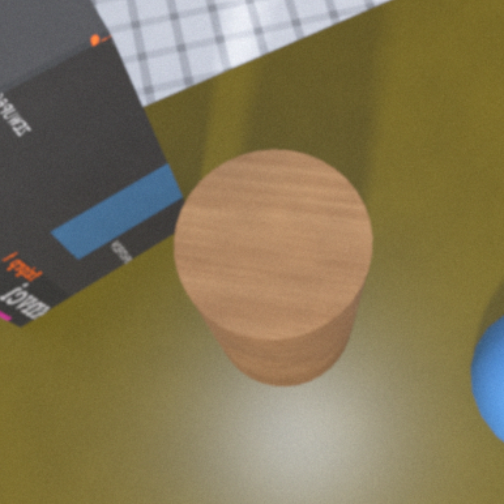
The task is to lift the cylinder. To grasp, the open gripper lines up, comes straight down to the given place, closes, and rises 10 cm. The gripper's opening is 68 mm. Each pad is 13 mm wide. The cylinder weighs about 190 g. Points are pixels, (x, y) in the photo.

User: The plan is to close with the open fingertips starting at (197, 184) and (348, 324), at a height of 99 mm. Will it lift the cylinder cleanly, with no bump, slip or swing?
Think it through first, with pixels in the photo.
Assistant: Way in: clear.
The fingers overlap it by 10 mm from their tips.
Width at the pads: 60 mm
Once gripped, the pads press on it head-on.
Weight: about 190 g
Center of mass: (279, 284), 2 mm horizontally from the middle of where it's gripped
The pads can hold that.
Answer: Yes
